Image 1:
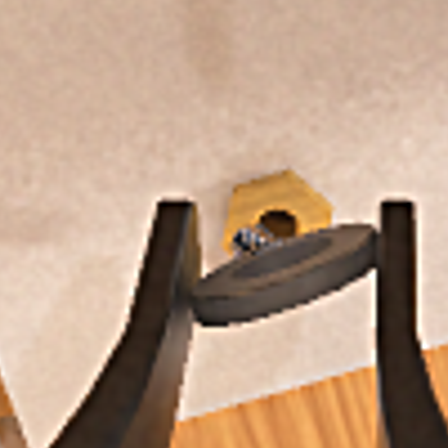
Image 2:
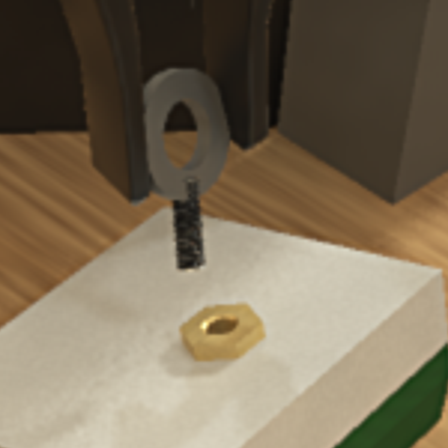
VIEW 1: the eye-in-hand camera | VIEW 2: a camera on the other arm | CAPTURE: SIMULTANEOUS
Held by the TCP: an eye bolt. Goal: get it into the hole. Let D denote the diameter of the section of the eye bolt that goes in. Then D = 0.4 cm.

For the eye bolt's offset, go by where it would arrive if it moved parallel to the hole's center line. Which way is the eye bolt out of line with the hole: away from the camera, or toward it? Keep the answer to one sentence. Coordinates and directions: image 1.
It is out of line toward the camera.

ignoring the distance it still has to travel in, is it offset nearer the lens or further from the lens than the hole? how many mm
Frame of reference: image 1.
nearer the lens, 1.4 mm

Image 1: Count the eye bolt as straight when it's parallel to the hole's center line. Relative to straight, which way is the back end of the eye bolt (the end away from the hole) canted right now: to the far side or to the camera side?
Camera side

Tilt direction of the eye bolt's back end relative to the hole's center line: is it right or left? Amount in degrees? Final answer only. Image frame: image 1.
11° right
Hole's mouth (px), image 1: (276, 231)
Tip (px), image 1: (251, 246)
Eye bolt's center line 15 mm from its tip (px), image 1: (281, 268)
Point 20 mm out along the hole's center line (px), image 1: (259, 314)
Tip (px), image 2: (191, 268)
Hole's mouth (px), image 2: (220, 324)
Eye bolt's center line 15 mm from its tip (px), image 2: (181, 151)
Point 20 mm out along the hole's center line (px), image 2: (194, 191)
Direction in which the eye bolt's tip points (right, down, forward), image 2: [0.10, 0.94, 0.32]
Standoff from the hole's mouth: 8.8 mm
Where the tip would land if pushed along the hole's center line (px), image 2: (202, 325)
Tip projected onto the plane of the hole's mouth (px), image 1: (259, 213)
